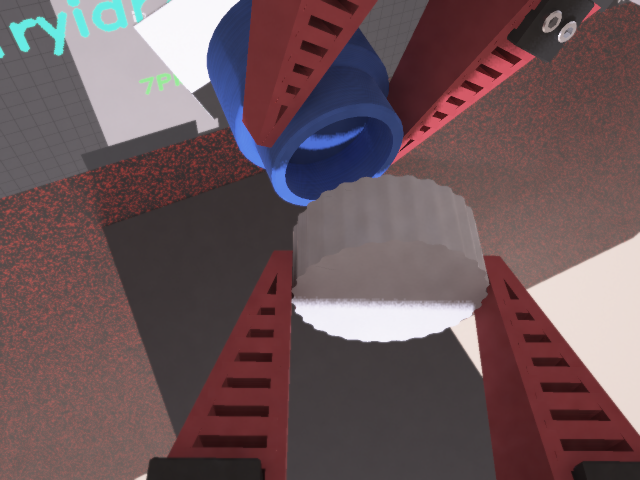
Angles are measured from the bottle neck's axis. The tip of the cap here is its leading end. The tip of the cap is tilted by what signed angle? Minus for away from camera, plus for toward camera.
-13°
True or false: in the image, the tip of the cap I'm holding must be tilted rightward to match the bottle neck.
False
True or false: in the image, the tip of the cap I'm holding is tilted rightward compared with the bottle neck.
True
